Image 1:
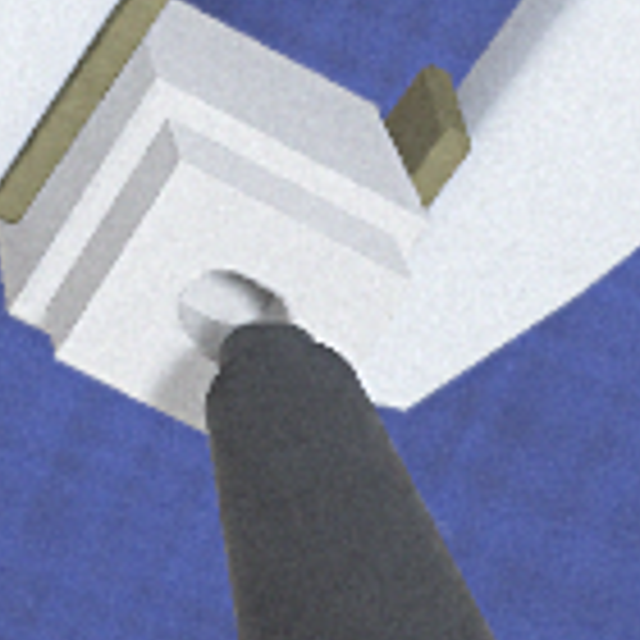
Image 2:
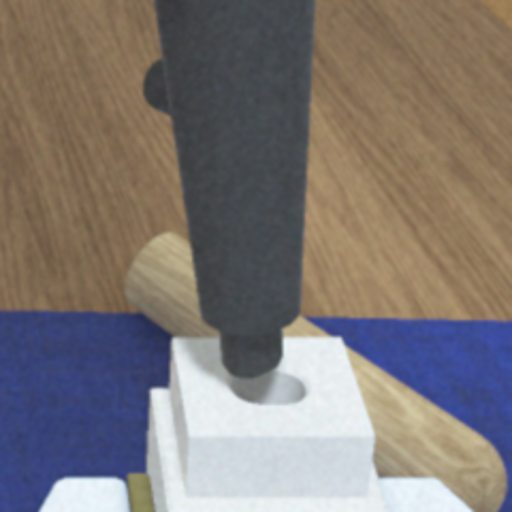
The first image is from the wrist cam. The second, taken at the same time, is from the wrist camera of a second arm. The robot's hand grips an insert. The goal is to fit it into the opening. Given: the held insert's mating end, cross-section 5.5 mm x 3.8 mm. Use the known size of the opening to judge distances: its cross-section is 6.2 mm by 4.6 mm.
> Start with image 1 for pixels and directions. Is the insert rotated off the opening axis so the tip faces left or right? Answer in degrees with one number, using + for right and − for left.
0
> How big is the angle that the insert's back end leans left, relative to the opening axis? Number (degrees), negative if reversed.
0
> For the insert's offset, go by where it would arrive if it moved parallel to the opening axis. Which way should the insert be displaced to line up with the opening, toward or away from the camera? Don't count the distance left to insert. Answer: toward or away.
toward
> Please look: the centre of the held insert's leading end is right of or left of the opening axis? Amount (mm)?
right, 1 mm
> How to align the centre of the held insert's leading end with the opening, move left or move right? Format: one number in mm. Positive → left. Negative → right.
1
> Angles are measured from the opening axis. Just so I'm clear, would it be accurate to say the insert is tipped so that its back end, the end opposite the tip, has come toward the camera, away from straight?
No
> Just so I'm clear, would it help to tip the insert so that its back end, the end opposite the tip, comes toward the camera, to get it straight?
Yes
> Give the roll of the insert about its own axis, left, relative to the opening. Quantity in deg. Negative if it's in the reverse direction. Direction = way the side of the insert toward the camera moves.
31
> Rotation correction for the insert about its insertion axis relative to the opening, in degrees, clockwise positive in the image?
+31
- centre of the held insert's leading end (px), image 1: (265, 348)
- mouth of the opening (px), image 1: (235, 320)
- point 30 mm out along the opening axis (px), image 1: (328, 618)
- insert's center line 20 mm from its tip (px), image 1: (342, 583)
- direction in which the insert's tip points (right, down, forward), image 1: [-0.07, -0.39, 0.92]
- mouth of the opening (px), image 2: (268, 385)
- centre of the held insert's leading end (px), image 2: (252, 364)
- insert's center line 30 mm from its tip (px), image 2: (235, 20)
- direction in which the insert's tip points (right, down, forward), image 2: [0.09, 0.95, 0.30]
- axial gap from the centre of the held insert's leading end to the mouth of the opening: 2 mm
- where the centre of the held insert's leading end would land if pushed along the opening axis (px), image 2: (251, 385)
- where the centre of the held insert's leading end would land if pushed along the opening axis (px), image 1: (259, 330)
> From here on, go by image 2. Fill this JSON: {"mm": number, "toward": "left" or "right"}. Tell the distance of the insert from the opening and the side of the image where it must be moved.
{"mm": 1, "toward": "right"}
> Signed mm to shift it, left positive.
-1 mm
